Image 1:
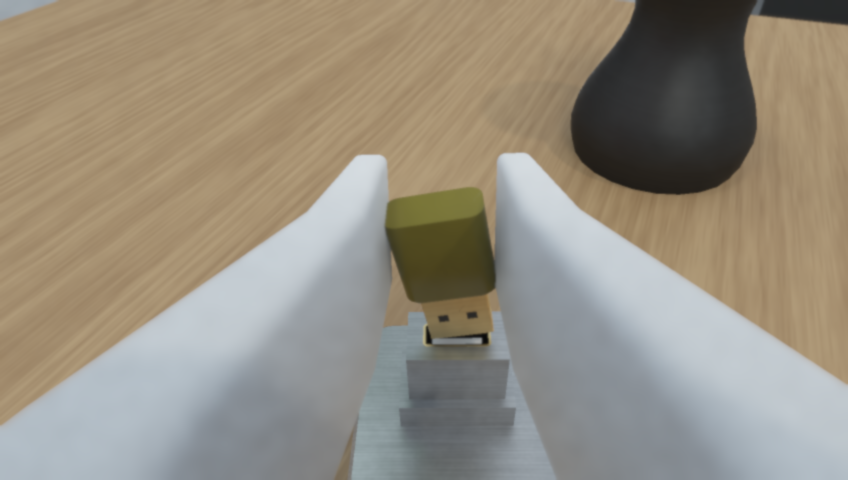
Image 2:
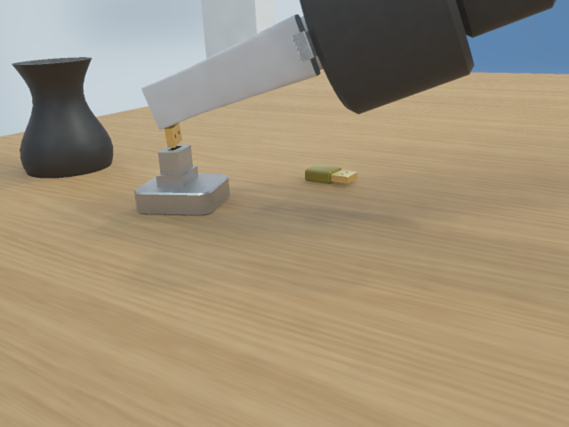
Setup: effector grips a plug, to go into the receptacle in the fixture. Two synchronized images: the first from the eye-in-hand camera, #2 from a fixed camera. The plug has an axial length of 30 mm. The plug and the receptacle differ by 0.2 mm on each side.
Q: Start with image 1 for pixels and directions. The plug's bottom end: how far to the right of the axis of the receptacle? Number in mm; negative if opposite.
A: 1

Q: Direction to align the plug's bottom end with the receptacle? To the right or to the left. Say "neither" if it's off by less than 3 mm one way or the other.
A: neither
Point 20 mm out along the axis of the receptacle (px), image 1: (458, 260)
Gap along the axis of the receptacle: 2 mm
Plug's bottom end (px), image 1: (462, 327)
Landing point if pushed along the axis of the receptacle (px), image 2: (175, 148)

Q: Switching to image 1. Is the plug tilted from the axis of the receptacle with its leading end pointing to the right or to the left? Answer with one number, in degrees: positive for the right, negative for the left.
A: 10.1

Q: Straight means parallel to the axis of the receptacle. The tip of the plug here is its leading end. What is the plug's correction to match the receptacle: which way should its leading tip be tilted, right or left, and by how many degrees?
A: Left, 10.1 degrees

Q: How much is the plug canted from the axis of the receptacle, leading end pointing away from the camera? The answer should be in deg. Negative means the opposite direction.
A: 0.8
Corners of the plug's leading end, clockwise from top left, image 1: (432, 321), (492, 314), (494, 332), (431, 339)
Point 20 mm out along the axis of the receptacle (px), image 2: (170, 113)
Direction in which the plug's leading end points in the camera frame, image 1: [0.20, 0.74, 0.64]
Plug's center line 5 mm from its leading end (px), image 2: (173, 135)
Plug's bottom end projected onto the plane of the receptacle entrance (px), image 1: (462, 335)
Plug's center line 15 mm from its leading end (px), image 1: (448, 272)
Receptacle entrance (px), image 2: (174, 148)
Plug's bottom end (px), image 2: (175, 143)
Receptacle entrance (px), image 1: (456, 334)

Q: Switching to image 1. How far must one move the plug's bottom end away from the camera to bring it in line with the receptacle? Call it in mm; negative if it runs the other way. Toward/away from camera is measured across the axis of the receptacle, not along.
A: 0
